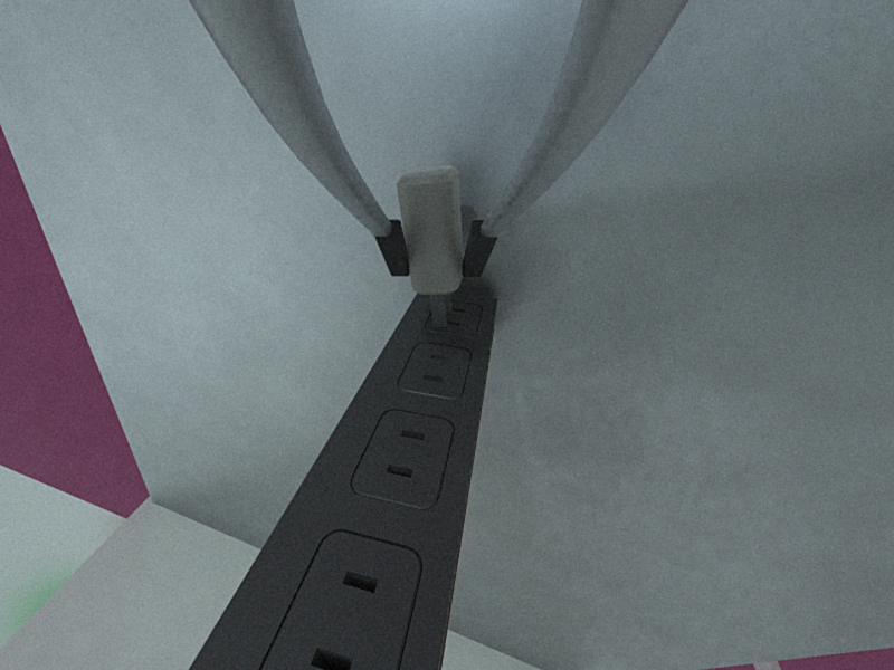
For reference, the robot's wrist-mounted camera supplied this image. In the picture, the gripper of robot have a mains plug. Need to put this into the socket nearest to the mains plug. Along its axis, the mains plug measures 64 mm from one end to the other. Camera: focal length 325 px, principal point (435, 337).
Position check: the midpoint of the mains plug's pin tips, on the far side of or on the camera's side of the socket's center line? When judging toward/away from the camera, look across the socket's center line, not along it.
Camera's side
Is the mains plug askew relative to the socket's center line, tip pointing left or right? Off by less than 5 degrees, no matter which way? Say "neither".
Right
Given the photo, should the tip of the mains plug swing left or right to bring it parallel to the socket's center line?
Left
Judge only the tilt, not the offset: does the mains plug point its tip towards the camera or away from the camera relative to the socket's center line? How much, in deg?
Towards, 1 degree
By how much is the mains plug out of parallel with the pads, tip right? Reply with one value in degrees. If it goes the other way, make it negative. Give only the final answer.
6
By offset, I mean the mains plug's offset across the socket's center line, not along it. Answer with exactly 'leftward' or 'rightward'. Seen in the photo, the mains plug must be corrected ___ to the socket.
rightward
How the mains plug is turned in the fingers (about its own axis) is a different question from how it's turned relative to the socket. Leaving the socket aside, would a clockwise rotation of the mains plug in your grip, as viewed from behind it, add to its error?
Yes
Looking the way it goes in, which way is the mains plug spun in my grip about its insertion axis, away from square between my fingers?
Clockwise
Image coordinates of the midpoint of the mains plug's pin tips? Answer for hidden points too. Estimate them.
(443, 319)
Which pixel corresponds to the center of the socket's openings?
(454, 316)
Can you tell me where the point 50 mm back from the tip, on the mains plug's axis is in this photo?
(431, 210)
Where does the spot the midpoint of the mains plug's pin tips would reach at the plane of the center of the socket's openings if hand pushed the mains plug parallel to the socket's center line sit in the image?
(443, 320)
